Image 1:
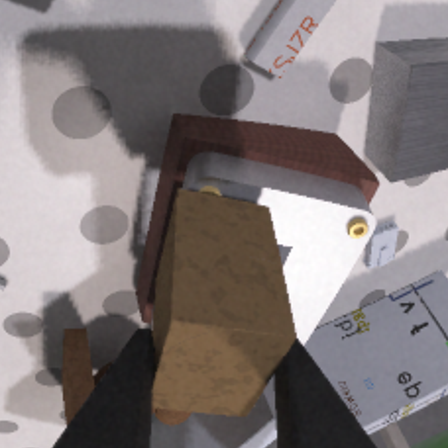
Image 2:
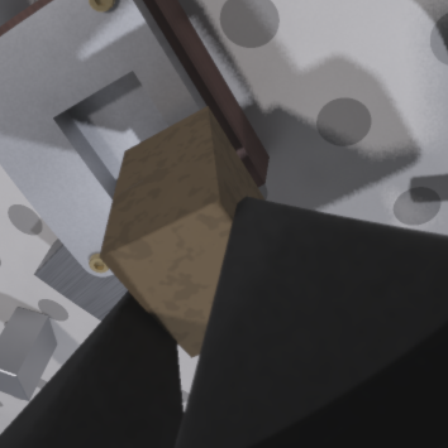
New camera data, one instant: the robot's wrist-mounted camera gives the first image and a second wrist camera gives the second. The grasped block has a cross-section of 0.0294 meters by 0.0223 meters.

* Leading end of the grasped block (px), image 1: (209, 243)
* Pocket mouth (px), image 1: (236, 279)
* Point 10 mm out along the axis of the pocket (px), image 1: (238, 304)
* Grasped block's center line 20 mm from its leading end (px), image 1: (211, 301)
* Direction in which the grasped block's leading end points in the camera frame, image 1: [-0.03, -0.68, 0.73]
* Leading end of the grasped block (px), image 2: (197, 177)
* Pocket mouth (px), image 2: (126, 145)
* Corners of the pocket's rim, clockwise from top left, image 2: (52, 117), (132, 70), (198, 172), (121, 211)
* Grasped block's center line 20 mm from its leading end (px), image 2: (200, 224)
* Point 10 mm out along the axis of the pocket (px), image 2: (121, 164)
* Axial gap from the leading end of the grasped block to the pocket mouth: 4 mm
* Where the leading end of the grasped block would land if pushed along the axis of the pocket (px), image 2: (197, 169)
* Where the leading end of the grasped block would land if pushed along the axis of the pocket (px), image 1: (209, 234)

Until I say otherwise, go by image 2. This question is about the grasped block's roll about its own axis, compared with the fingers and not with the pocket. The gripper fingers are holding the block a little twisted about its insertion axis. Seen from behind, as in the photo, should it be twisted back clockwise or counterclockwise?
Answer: Counterclockwise

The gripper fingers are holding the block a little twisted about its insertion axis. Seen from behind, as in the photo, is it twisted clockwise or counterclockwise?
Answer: Clockwise

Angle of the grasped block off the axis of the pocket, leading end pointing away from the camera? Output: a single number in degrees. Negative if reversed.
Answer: -1

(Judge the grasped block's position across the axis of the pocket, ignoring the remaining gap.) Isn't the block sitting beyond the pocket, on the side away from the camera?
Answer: Yes

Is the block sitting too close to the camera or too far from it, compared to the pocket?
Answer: Too far

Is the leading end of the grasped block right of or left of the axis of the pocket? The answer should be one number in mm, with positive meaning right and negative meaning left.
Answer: 18
